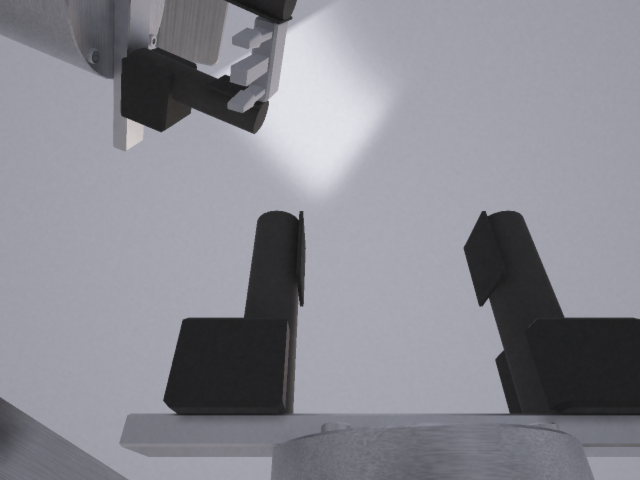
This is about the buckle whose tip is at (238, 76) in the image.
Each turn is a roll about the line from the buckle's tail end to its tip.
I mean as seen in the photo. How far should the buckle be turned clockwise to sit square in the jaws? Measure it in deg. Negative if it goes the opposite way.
7

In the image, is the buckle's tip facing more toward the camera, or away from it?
toward
